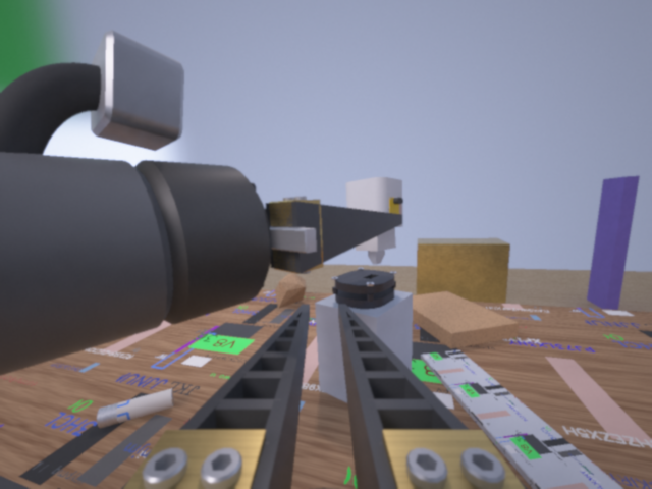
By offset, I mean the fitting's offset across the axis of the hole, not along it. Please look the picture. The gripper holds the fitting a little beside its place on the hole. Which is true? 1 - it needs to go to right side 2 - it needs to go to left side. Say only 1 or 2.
2

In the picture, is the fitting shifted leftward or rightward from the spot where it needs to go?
It's shifted rightward.
